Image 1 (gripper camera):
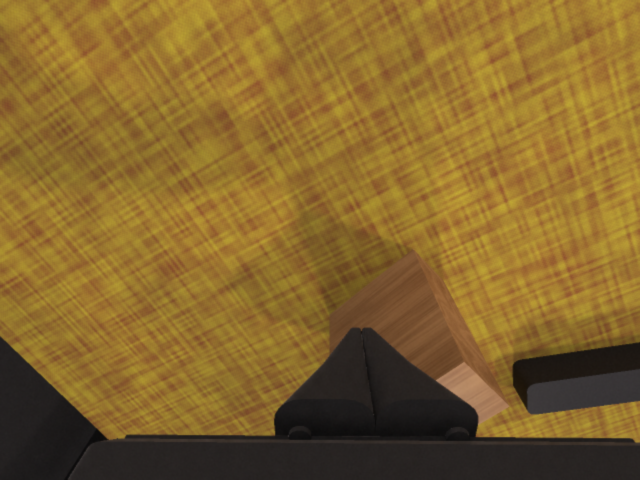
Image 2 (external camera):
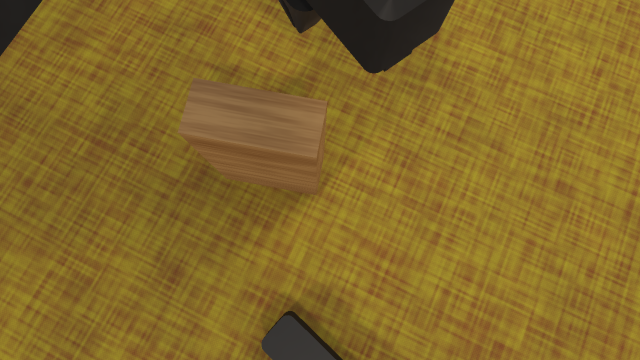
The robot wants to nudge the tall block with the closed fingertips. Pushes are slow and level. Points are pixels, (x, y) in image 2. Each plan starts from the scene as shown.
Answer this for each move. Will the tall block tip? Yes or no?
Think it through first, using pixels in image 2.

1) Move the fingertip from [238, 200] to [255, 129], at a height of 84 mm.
Center of mass: [266, 147]
The push is 84 mm up, and the edge of the base is 15 mm past the center of mass.
Tipping takes table friction over about 0.2, and most tables have more.
Answer: Yes

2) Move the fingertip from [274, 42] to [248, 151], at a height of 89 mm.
Center of mass: [266, 147]
The push is 89 mm up, and the edge of the base is 15 mm past the center of mass.
Tipping takes table friction over about 0.2, and most tables have more.
Answer: Yes
